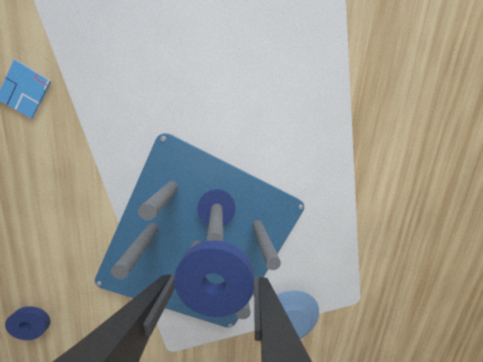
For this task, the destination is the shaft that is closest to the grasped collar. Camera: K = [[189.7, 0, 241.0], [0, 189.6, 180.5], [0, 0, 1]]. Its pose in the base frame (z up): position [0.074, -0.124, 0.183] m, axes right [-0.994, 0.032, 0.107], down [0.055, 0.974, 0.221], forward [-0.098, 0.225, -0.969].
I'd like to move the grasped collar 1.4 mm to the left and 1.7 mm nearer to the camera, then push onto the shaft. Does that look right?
Not yet. That move goes the wrong way. Swing the grasped collar's back end 9 degrees to the right, pivoting on its leading end. Shift the grasped collar 1.4 mm to the left and 1.7 mm further from the camera. Then push it straight on.
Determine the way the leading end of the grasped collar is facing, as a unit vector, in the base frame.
[-0.16, 0.01, -0.99]
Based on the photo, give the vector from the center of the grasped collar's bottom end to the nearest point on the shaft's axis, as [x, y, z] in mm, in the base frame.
[1.5, 1.5, 0.0]
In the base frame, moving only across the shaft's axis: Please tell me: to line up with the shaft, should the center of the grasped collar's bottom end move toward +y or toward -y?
+y
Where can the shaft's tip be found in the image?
(215, 239)
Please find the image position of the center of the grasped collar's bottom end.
(216, 273)
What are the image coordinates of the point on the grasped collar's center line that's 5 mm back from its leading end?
(214, 281)
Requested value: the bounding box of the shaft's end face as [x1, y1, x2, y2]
[206, 232, 223, 247]
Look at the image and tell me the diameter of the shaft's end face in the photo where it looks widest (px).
16 px
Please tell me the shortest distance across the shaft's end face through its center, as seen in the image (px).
14 px
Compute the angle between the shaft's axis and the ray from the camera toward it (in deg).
30 degrees
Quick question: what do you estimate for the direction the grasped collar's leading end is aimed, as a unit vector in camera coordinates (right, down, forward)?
[0.05, -0.22, 0.98]
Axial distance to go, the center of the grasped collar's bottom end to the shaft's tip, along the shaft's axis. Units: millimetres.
31.5 mm
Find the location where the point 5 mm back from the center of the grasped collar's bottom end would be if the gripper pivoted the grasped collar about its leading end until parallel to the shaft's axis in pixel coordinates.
(216, 281)
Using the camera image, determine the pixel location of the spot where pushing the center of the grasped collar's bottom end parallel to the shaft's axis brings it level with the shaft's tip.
(217, 237)
